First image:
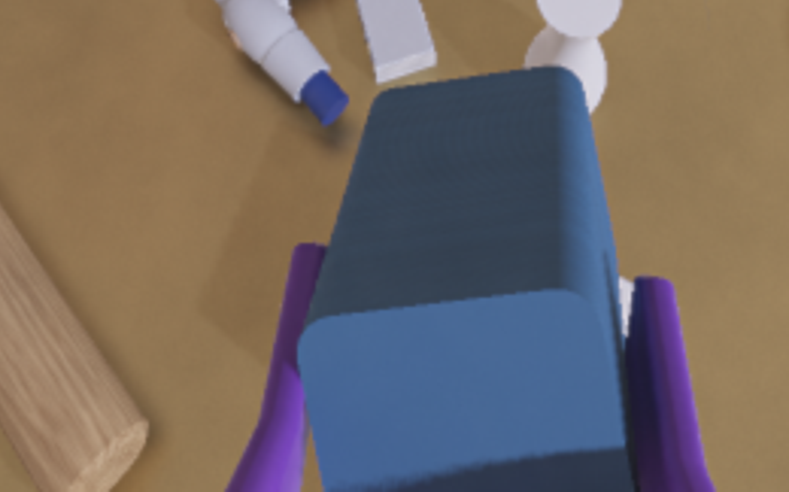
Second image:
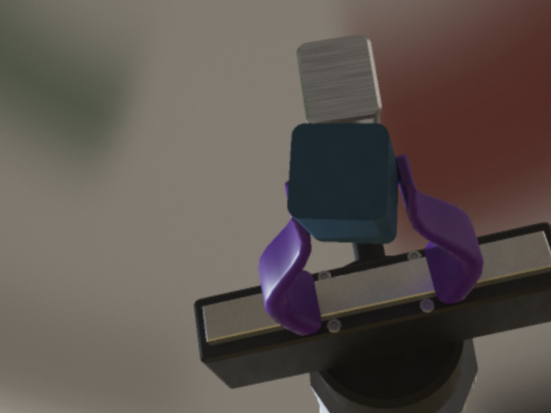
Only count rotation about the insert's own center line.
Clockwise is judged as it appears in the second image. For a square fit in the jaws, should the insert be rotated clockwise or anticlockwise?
anticlockwise
